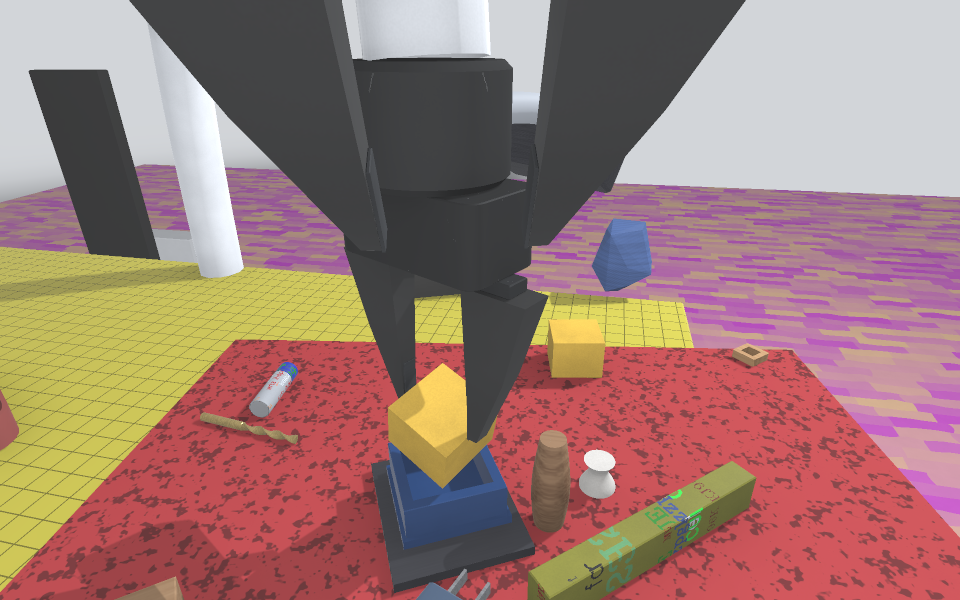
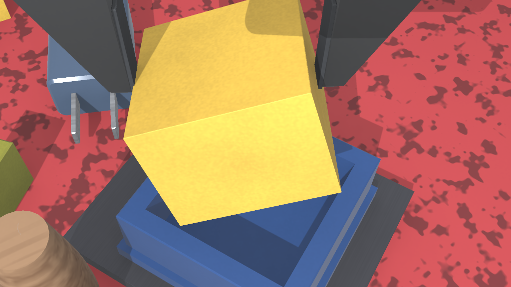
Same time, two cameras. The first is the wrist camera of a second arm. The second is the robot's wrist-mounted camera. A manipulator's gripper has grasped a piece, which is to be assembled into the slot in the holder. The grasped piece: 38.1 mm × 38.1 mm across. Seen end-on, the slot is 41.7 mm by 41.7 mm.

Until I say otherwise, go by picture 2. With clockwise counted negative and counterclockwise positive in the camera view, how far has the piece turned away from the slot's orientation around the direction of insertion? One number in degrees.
+33°

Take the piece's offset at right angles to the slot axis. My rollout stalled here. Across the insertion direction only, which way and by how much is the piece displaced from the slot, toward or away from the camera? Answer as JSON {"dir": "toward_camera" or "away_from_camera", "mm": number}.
{"dir": "away_from_camera", "mm": 1.0}

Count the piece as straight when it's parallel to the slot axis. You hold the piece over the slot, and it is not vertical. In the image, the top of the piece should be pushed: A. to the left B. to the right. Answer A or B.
B

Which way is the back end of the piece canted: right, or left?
It's canted left.

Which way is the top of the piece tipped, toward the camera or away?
away

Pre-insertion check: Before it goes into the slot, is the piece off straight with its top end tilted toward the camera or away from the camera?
Its top end is tilted 10° away from the camera.
